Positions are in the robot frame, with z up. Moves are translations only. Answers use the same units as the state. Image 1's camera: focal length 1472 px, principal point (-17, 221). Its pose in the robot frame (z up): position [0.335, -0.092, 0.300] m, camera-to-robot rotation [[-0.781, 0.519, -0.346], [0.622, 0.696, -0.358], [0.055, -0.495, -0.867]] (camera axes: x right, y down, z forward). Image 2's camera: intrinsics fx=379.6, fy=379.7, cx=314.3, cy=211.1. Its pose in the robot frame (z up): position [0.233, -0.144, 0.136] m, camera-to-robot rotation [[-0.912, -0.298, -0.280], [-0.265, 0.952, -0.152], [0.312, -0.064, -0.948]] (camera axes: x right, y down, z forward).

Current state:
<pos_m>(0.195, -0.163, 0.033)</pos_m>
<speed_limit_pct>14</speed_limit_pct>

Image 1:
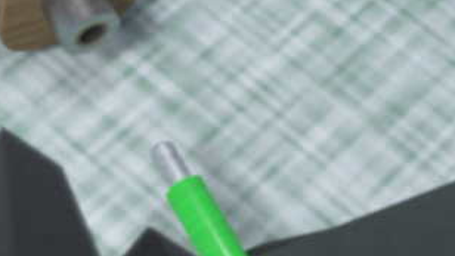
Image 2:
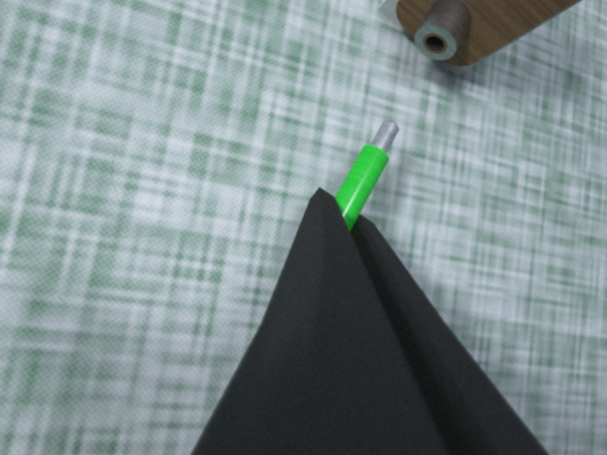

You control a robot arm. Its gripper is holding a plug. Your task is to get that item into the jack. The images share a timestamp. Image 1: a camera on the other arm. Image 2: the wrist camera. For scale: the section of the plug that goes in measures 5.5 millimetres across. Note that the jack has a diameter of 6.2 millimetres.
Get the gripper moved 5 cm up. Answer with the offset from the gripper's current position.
(0.000, 0.000, 0.050)

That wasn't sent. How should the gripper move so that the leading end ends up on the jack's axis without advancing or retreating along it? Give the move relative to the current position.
(0.000, 0.000, -0.001)
